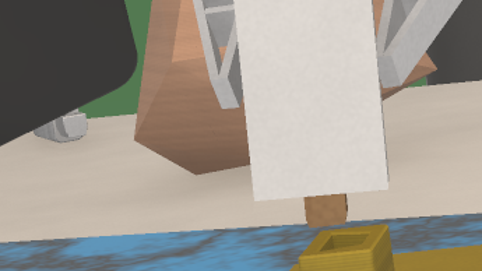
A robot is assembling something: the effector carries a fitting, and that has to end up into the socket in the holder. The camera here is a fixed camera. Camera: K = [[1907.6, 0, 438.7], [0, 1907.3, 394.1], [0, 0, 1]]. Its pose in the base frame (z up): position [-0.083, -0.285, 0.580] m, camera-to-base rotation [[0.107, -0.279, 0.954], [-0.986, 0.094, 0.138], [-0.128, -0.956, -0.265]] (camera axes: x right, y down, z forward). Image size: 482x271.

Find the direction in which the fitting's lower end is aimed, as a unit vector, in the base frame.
[-0.09, 0.03, -1.00]

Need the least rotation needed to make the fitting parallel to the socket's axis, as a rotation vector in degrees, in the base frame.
[-2, -5, 0]

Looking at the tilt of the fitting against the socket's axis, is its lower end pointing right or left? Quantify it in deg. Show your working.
Lower end at [328, 222]
30 mm back along its center line: [309, 29]
If it were straight, that would be at [300, 31]
The difference has a component of 9.5 px right
At about 6.49 px/mm, that's 9.5 / 6.49 = 1.5 mm
Its back end leans asin(1.5 / 30) = 3° that way, so its lower end points left
=> left, 3 degrees

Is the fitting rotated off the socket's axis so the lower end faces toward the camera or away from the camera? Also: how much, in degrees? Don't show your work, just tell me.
toward, 5 degrees

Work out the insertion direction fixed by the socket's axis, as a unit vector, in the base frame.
[0.00, 0.00, -1.00]

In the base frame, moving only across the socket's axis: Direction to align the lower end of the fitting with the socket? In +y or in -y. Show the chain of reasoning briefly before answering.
Move right ≈ 2.1 mm, along [0.19, -0.98, 0.00]
Move away from the camera ≈ 0.1 mm, along [0.98, 0.19, 0.00]
y: 2.1 × -0.98 + 0.1 × 0.19 = -2.0 mm
=> -y

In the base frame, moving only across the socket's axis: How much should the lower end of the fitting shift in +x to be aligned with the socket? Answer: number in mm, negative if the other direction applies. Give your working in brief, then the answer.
Move right ≈ 2.1 mm, along [0.19, -0.98, 0.00]
Move away from the camera ≈ 0.1 mm, along [0.98, 0.19, 0.00]
x: 2.1 × 0.19 + 0.1 × 0.98 = 0.5 mm
=> +0.5

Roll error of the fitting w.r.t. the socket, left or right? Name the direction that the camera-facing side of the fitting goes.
right

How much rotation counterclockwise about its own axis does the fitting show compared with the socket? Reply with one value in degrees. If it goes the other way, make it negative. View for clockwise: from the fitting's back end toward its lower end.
+8

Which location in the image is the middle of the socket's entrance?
[344, 239]

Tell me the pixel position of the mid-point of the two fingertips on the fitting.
[305, 82]

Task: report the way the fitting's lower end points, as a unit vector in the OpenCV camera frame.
[0.09, 0.98, 0.18]

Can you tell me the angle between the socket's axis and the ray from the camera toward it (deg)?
80 degrees

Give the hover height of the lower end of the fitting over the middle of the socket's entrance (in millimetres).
3.0 mm

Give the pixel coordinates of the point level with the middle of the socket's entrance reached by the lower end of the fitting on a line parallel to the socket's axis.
[331, 241]
